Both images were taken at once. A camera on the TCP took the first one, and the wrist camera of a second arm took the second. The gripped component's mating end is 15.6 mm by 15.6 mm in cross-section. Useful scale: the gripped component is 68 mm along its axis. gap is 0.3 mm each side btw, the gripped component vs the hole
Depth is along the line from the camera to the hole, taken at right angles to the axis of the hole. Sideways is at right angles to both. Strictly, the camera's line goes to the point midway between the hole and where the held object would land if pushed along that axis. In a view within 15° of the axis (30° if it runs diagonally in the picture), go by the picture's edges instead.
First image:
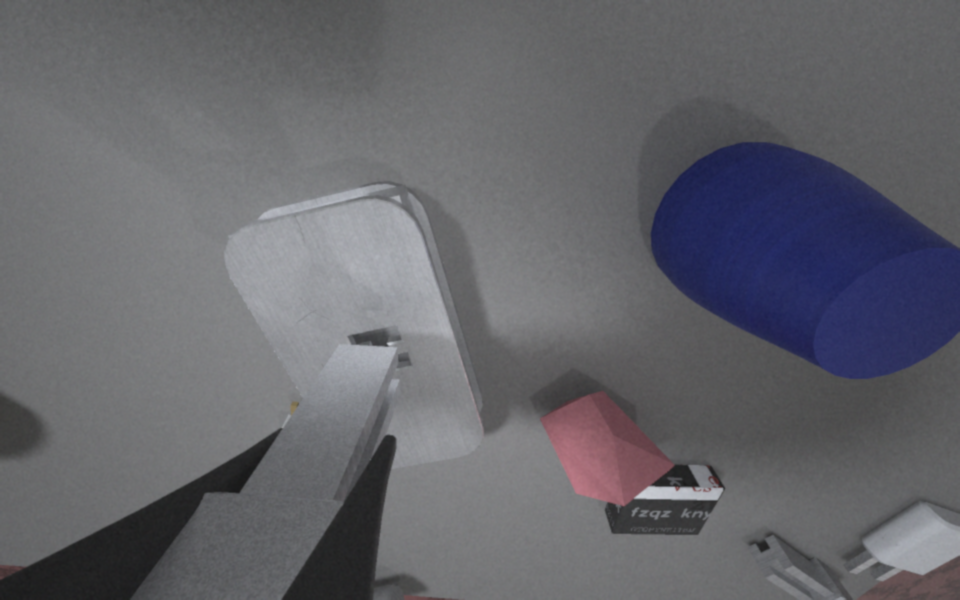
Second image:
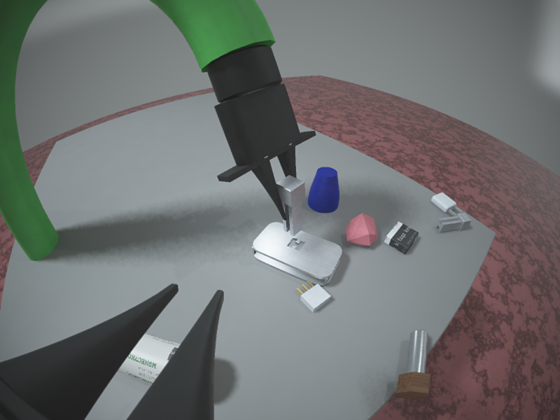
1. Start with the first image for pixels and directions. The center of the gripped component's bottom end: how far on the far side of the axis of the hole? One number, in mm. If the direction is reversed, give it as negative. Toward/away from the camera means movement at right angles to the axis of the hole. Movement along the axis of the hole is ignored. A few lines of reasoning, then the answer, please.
The first image: tip at (370, 369), hole at (380, 352)
The second image: tip at (293, 229), hole at (296, 243)
Let g be the gap along the axis, d the offset away from the first image's camera, and s the offset to the right in the first image
s ≈ -1.0 mm
In the first image it looks 5.2 mm out along the axis: 0.63 g + 0.78 d = 5.2
In the second image it looks 16.4 mm out along the axis: 0.69 g - 0.61 d + 0.39 s = 16.4
Solving: g = 17.6 mm, d = -7.6 mm
So: -7.6
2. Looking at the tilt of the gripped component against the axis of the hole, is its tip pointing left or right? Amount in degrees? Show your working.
Tip at (370, 369)
50 mm back along its center line: (280, 553)
If it were straight, that would be at (307, 563)
The difference has a component of 28.2 px left
At about 6.29 px/mm, that's 28.2 / 6.29 = 4.5 mm
Its tail end leans asin(4.5 / 50) = 5° that way, so its tip points right
So: Right, 5°
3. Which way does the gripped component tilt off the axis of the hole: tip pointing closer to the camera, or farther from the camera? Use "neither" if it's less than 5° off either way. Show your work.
Tip at (370, 369)
50 mm back along its center line: (280, 553)
If it were straight, that would be at (307, 563)
The difference has a component of 4.1 px closer to the camera
At about 3.27 px/mm, that's 4.1 / 3.27 = 1.3 mm
Its tail end leans asin(1.3 / 50) = 1° that way, so its tip points farther from the camera
So: neither
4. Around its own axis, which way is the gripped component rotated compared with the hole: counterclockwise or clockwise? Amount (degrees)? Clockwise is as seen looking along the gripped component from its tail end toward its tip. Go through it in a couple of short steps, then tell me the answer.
Across its tip, its midline runs from (342, 367) to (398, 371)
Matched to the hole, that would run from (344, 373) to (397, 365)
So it's rolled about 15° clockwise
So: Clockwise, 15°
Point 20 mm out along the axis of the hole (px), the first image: (366, 395)
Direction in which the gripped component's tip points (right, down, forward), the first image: [0.05, -0.45, 0.89]
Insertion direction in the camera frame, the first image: [-0.03, -0.50, 0.87]
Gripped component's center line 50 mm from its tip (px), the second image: (290, 196)
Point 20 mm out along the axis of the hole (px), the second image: (297, 232)
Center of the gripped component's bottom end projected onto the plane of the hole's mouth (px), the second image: (292, 240)
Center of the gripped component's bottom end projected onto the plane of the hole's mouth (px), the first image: (382, 333)
